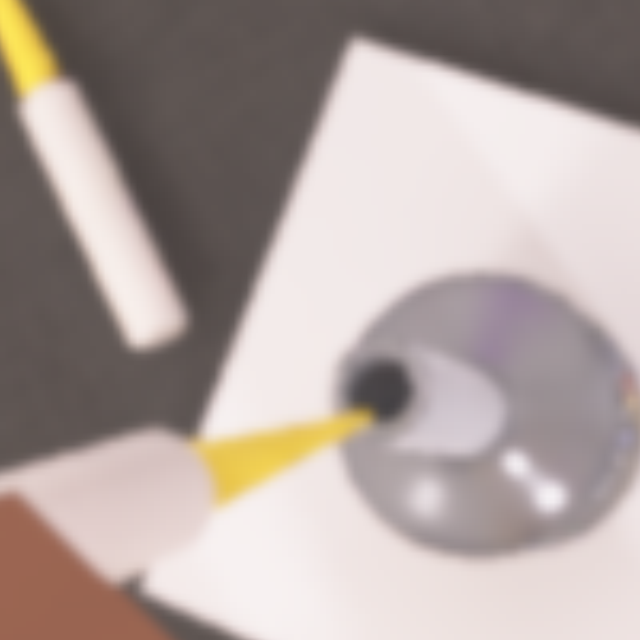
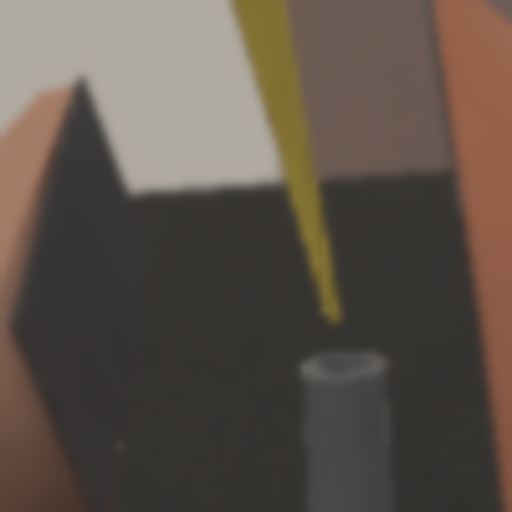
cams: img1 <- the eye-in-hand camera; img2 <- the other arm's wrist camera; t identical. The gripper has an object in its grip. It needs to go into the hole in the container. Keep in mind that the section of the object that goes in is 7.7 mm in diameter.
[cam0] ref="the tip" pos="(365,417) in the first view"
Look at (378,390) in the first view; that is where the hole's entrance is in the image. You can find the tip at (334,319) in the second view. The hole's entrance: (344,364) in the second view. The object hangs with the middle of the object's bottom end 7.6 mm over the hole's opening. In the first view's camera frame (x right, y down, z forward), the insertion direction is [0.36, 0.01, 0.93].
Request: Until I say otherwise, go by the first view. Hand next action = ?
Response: Swing the object's rear end 7° to the right and 10° toward the top of the picture, pivoting on its tip. Move the object 3.4 mm toward the top of the picture. Then slide it straight in.
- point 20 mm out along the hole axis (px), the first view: (335,379)
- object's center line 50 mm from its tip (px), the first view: (163,492)
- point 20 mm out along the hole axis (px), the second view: (340,227)
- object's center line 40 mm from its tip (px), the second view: (269,50)
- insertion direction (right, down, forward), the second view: [0.03, 1.00, 0.08]
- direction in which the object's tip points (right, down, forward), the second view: [0.21, 0.96, 0.19]
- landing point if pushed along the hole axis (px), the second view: (336,371)
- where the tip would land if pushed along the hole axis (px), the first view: (380,419)

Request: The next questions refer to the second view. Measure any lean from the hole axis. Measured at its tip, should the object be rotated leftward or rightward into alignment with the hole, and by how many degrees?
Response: Leftward, 11°

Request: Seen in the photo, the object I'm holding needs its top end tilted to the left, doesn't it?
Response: No
